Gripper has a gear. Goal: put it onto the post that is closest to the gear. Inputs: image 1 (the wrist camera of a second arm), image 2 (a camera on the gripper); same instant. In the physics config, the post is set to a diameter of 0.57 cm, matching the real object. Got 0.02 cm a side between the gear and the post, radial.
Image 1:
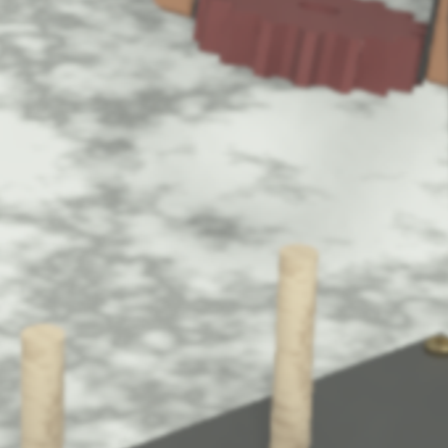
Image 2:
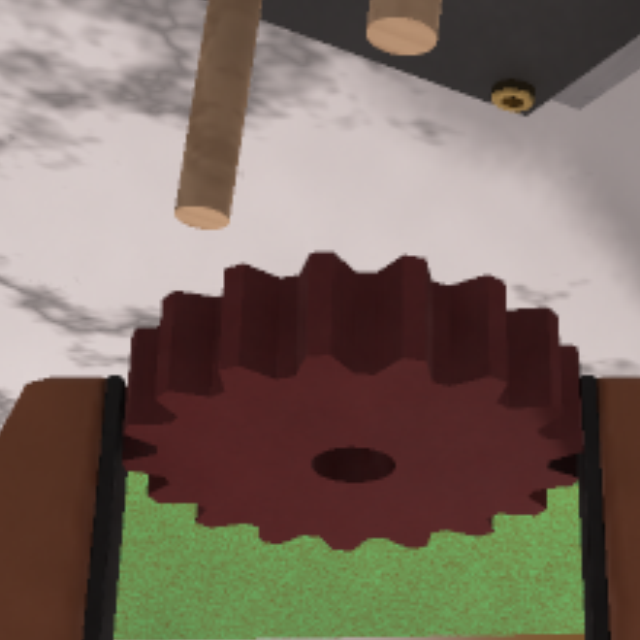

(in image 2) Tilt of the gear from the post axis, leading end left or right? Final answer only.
left
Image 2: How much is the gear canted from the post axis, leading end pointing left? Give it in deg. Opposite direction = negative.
+5
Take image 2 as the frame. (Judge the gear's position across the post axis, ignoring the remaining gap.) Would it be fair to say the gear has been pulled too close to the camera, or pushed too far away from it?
pulled
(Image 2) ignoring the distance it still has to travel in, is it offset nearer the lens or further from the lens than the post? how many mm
nearer the lens, 1.2 mm
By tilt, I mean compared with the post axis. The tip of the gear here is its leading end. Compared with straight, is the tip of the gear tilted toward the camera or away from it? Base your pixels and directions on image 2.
The tip is tilted 9° away from the camera.
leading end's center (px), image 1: [308, 60]
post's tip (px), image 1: [298, 252]
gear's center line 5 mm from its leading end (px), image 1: [314, 25]
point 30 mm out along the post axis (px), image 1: [308, 54]
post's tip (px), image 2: [401, 36]
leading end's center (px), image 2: [355, 371]
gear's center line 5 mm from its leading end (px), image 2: [353, 432]
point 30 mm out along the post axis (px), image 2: [359, 394]
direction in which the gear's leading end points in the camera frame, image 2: [0.00, -0.90, 0.43]
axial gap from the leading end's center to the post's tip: 28.7 mm
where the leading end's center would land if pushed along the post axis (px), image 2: [396, 28]
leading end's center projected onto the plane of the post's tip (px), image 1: [299, 248]
